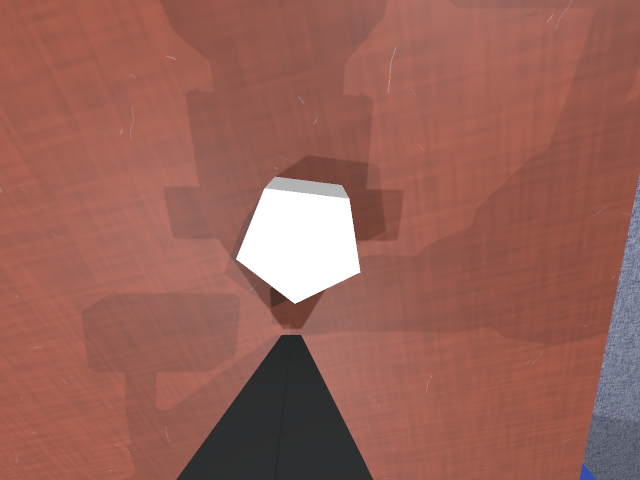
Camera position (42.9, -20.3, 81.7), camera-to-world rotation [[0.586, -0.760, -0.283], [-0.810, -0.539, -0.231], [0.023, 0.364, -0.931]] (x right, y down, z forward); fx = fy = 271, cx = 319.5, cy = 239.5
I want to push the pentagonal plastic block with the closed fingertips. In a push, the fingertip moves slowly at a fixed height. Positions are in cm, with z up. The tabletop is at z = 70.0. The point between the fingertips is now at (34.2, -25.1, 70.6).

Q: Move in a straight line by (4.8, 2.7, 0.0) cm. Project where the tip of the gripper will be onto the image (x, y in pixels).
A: (301, 239)

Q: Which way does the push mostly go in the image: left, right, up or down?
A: up

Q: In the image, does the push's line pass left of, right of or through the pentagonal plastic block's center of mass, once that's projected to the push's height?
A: Through it

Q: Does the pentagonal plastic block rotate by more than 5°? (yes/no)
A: no
